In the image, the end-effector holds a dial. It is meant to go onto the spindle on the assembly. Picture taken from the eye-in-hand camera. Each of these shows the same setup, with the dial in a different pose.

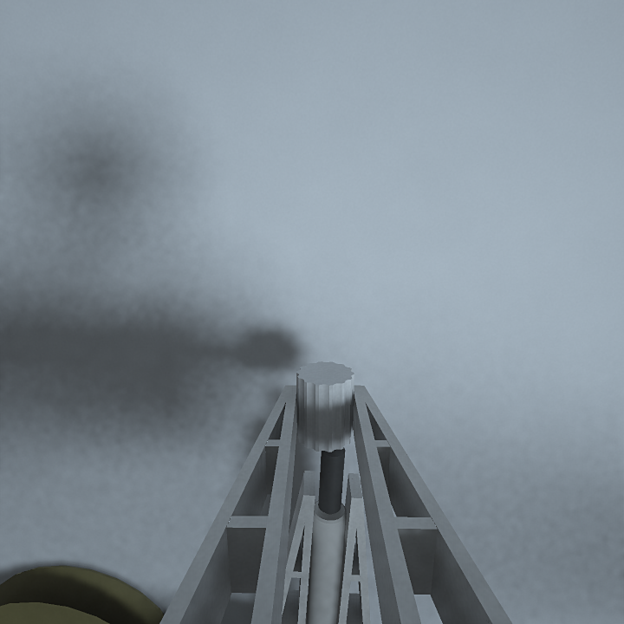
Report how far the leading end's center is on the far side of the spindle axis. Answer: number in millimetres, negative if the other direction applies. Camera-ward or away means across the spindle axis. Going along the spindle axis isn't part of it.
-3.8

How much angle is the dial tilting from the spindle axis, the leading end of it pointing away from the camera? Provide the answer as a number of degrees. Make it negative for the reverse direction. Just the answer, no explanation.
0

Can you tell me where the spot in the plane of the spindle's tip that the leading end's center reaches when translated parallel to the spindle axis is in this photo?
[323, 452]

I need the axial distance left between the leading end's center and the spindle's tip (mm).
5.6 mm

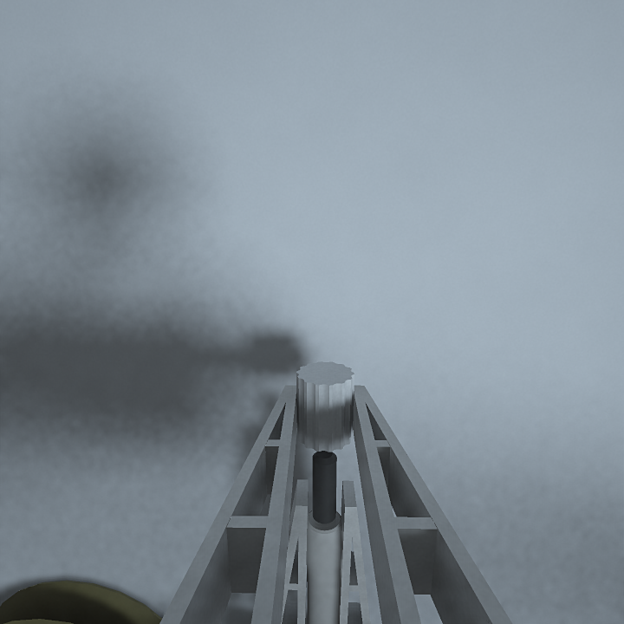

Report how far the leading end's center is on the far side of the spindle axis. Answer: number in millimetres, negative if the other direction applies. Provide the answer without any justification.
0.0

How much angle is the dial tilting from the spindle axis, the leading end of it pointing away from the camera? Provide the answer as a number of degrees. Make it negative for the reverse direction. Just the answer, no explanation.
0

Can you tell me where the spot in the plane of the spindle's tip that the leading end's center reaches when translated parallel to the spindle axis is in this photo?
[324, 453]

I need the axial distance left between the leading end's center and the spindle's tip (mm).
6.0 mm

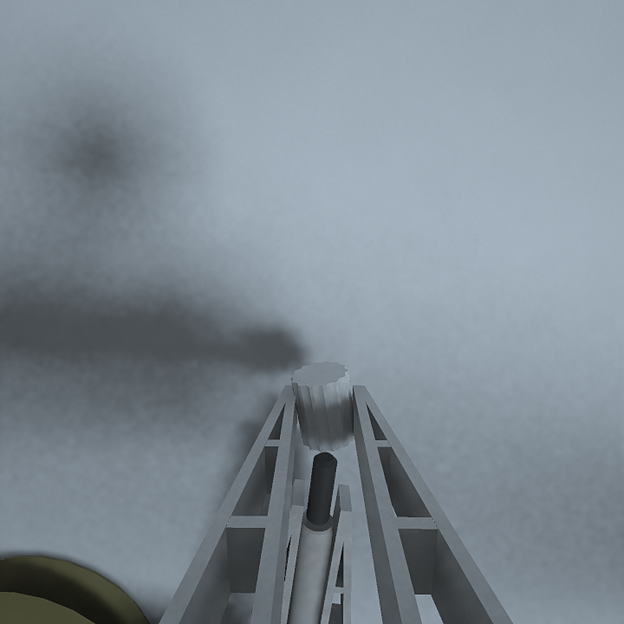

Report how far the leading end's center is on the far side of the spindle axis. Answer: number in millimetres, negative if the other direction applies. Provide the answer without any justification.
-1.3

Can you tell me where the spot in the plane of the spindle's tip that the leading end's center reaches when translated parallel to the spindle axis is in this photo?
[325, 459]

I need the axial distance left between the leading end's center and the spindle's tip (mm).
8.2 mm

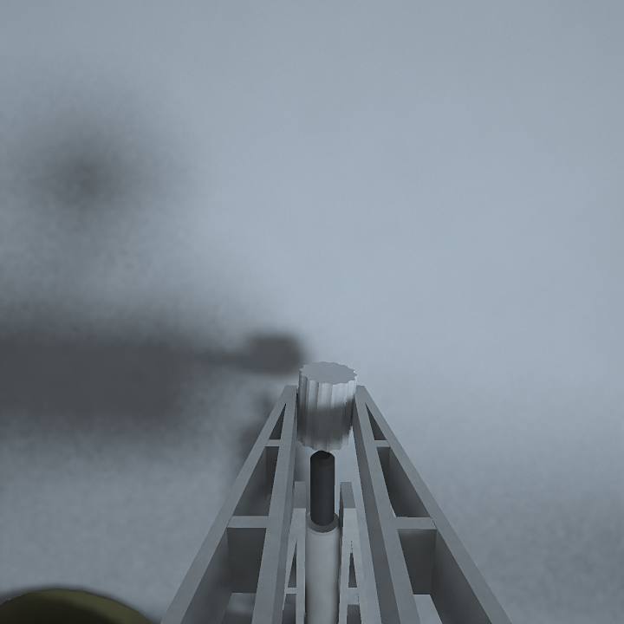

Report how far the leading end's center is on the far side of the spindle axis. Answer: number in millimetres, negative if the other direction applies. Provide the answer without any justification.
1.3

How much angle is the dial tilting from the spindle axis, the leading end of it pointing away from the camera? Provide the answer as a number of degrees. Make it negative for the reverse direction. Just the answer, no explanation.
-1

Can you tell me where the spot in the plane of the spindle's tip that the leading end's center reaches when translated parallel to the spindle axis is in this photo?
[322, 451]

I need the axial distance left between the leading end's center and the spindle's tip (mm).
5.4 mm

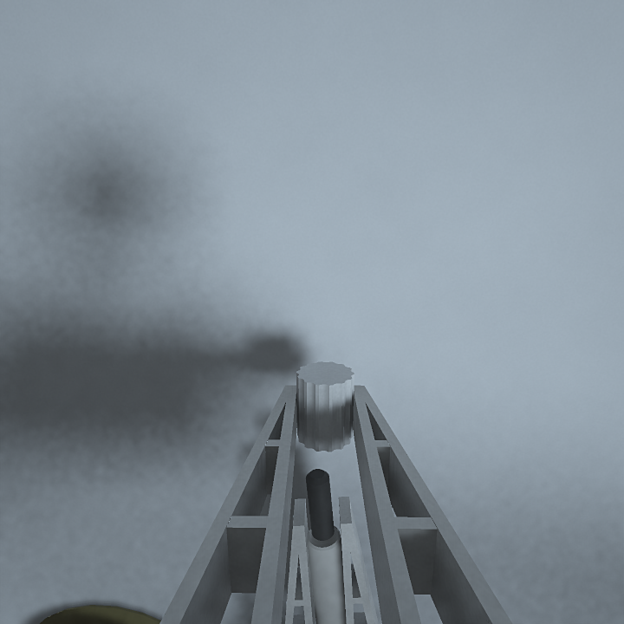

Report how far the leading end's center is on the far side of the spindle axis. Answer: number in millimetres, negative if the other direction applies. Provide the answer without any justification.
-2.0

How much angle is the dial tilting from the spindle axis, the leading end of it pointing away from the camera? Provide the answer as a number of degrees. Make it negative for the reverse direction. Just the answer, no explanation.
0

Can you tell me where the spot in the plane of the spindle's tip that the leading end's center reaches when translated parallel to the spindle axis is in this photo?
[328, 476]

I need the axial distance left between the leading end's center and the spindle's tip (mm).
14.0 mm

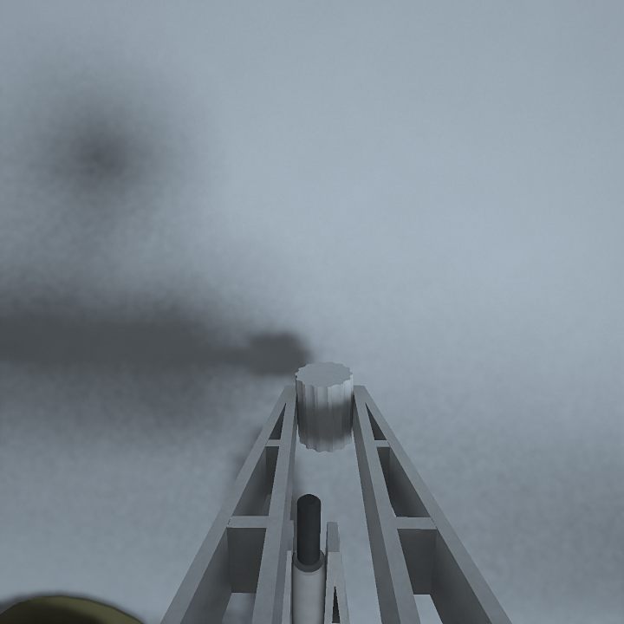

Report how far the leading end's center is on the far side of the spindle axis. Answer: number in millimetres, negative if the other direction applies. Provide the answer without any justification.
2.6

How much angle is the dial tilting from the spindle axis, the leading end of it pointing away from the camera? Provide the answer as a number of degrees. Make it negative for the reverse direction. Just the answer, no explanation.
0

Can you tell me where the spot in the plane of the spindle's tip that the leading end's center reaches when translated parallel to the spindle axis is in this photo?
[324, 493]

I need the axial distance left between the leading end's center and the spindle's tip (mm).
20.5 mm

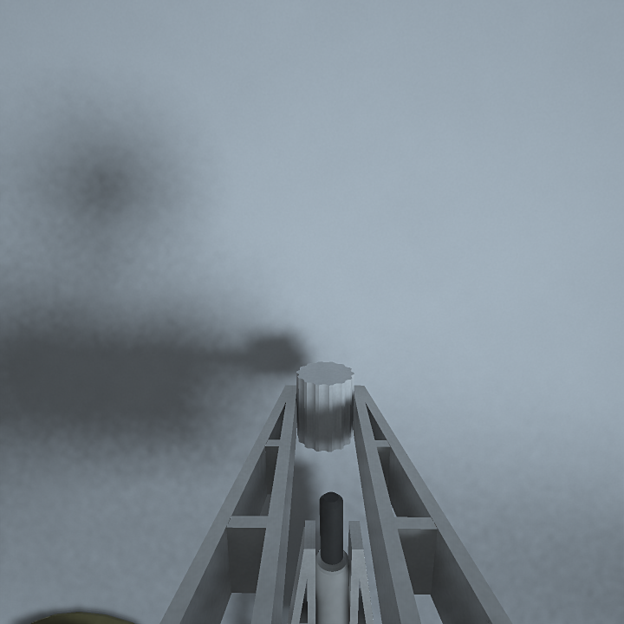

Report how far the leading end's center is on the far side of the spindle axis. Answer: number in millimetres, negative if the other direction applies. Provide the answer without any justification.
0.0

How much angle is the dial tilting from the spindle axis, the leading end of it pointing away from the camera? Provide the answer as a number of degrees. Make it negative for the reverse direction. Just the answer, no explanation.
1

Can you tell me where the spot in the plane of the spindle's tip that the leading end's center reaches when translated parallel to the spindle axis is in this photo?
[325, 497]

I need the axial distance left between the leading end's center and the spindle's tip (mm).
20.9 mm

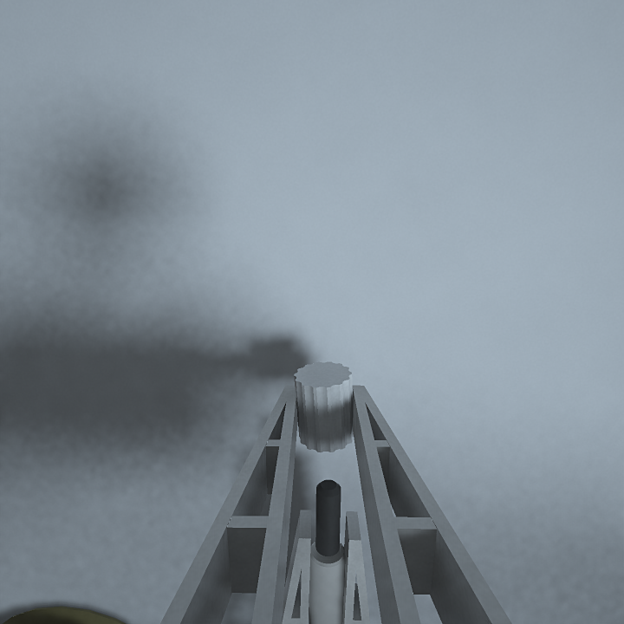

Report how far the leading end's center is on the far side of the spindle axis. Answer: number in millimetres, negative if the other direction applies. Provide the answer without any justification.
3.8

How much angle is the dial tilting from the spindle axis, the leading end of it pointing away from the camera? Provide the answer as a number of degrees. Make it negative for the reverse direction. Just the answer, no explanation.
4

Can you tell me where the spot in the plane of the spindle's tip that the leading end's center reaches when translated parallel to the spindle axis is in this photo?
[325, 476]

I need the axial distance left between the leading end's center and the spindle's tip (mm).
13.5 mm
